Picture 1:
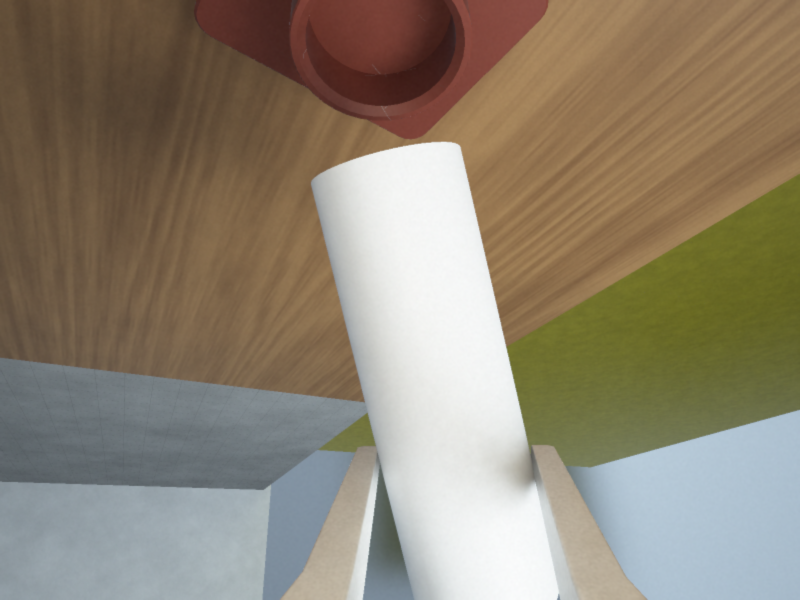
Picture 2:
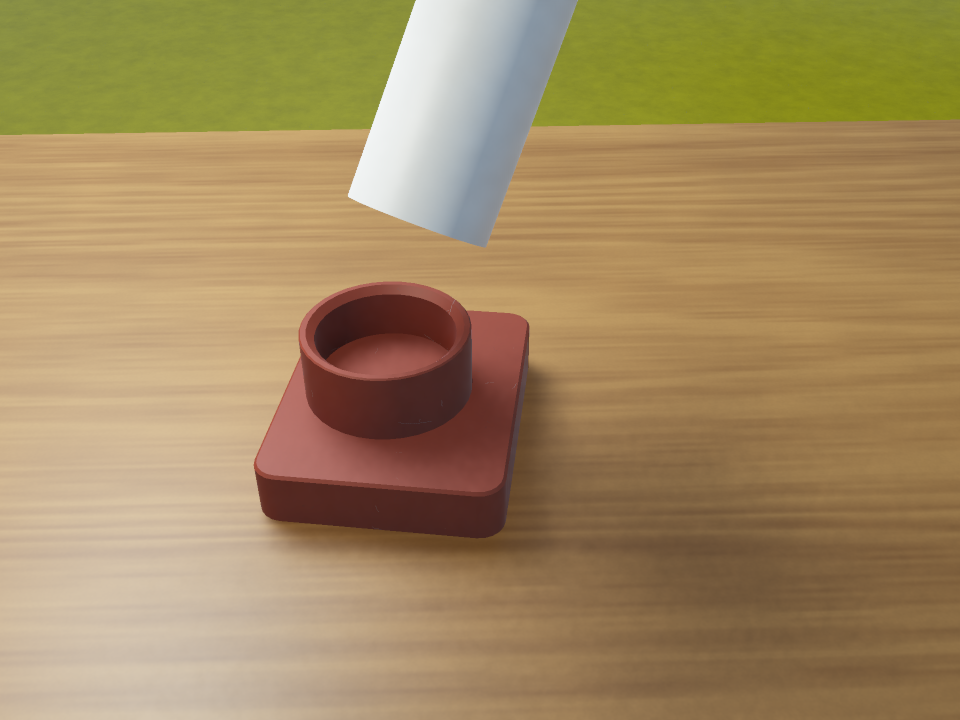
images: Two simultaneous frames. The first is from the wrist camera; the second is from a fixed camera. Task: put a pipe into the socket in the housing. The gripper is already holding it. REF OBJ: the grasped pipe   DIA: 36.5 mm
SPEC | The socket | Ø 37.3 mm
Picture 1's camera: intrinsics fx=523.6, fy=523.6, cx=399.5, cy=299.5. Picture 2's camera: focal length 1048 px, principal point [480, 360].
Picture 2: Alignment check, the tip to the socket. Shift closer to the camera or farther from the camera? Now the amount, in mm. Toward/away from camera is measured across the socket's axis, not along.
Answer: 4.5 mm closer

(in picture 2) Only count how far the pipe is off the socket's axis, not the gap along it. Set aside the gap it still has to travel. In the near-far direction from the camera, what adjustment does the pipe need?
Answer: Move it nearer the camera.
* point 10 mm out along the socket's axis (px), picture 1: [382, 78]

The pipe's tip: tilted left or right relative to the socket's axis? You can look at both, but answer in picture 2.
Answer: left

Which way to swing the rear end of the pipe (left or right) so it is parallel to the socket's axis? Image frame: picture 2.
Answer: left
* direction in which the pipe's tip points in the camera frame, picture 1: [-0.23, -0.97, -0.07]
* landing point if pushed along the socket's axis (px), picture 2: [421, 315]
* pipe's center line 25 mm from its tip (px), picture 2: [452, 125]
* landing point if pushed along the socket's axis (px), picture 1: [383, 87]

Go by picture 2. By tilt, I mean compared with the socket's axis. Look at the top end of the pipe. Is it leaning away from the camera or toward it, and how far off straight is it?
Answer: Away from the camera, 26 degrees

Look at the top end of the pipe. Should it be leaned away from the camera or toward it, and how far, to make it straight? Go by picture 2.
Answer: Toward the camera, 26 degrees
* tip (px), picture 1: [385, 167]
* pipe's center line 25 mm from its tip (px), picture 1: [409, 269]
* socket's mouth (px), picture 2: [385, 326]
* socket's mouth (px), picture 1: [381, 51]
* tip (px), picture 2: [417, 221]
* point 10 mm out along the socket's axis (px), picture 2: [382, 294]
